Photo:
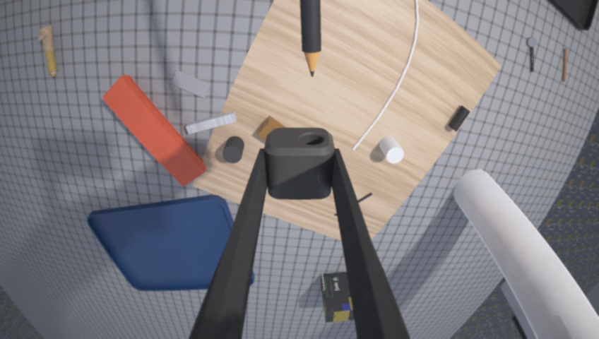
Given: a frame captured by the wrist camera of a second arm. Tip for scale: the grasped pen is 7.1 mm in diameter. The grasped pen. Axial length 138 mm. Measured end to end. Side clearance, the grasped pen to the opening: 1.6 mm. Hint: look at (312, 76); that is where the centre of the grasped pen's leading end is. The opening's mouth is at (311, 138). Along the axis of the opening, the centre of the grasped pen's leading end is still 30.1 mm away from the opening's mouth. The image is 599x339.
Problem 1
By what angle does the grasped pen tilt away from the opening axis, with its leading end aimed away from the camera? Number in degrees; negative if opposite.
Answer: +3
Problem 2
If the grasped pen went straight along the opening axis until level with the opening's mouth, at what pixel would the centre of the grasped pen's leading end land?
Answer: (310, 145)
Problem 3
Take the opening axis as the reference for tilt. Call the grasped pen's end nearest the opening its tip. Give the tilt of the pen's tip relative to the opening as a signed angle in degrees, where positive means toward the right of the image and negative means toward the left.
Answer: +2°
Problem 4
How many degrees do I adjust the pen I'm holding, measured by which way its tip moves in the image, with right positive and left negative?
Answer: -2°
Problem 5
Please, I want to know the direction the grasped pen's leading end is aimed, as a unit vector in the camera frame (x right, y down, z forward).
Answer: [0.04, 0.79, 0.62]
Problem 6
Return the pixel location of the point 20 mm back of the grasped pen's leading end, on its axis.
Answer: (310, 24)
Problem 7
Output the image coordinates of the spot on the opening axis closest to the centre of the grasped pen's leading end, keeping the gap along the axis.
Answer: (313, 71)
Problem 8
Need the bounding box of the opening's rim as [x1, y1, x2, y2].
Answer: [300, 132, 323, 144]
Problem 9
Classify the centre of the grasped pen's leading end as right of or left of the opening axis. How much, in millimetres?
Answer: left, 0.3 mm
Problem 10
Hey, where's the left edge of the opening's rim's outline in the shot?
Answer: (300, 138)
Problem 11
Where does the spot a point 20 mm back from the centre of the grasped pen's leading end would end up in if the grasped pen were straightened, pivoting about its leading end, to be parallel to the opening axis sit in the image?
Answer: (313, 24)
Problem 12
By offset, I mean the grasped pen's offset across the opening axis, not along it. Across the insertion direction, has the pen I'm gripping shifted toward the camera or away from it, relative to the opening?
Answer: It has shifted toward the camera.
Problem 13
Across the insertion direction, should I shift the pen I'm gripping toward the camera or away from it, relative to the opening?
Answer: I should shift it away from the camera.
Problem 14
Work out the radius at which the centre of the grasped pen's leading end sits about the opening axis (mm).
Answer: 6.4 mm
